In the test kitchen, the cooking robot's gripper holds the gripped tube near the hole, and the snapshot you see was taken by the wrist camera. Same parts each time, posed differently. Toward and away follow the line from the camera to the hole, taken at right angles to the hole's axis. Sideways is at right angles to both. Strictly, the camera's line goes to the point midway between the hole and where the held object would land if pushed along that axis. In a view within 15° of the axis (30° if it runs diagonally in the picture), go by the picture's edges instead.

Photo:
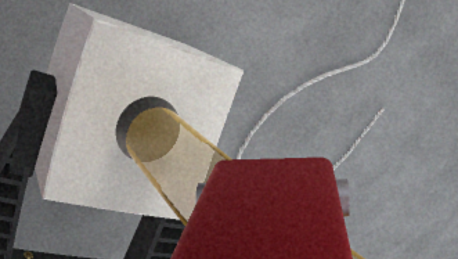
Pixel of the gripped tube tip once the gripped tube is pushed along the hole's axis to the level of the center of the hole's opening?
(148,129)

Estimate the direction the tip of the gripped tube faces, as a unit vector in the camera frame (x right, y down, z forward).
[-0.62, -0.28, 0.73]

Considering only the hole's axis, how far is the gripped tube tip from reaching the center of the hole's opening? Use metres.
0.0069 m

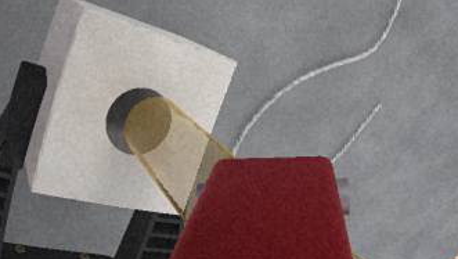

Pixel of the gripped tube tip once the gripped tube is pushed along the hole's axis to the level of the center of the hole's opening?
(147,120)

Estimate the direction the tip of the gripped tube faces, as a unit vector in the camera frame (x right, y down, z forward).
[-0.62, -0.32, 0.71]

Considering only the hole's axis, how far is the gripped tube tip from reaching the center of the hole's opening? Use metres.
0.0059 m

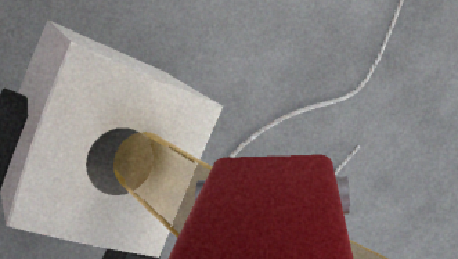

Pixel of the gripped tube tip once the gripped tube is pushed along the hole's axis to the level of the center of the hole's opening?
(140,160)

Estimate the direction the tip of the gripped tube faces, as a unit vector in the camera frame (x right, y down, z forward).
[-0.68, -0.17, 0.71]

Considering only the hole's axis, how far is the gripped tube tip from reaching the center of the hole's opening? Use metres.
0.0014 m

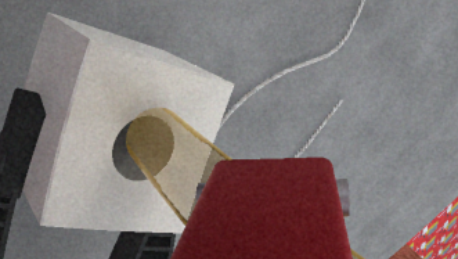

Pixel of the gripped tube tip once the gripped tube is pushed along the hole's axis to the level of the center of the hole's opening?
(150,132)

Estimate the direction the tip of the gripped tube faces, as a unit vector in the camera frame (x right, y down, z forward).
[-0.62, -0.28, 0.73]

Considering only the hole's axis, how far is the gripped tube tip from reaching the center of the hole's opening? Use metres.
0.0036 m

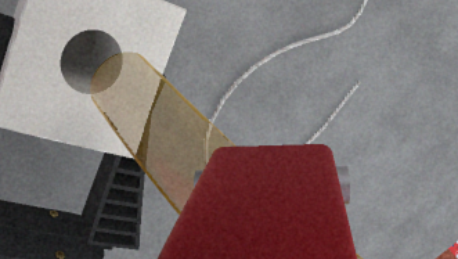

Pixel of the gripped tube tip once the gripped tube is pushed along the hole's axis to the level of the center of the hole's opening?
(100,60)

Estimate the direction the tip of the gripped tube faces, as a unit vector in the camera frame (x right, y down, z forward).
[-0.69, -0.49, 0.53]

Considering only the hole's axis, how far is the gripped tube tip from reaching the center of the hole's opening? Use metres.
0.0316 m

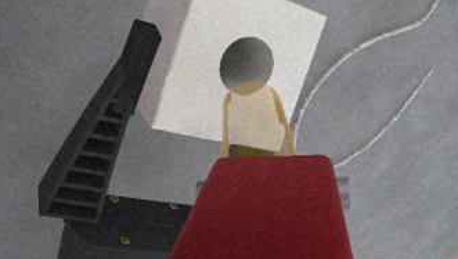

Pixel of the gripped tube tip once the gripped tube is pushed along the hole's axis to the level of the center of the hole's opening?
(224,89)

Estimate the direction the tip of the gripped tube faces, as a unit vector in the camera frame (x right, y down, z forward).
[-0.21, -0.39, 0.90]

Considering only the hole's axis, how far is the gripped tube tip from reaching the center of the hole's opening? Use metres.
0.0233 m

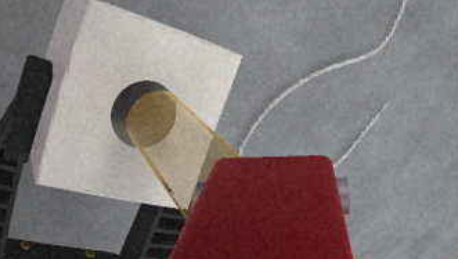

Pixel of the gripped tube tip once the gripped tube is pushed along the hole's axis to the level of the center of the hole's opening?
(149,113)

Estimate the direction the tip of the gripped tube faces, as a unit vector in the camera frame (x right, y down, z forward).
[-0.61, -0.35, 0.71]

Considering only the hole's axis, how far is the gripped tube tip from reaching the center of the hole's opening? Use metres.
0.0065 m

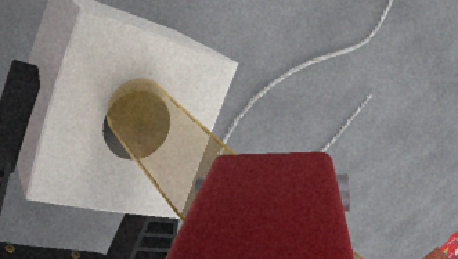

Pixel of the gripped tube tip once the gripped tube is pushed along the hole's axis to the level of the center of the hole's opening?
(134,106)

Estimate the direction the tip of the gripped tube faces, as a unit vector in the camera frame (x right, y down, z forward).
[-0.67, -0.40, 0.63]

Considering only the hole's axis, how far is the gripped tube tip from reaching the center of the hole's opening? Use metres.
0.0010 m
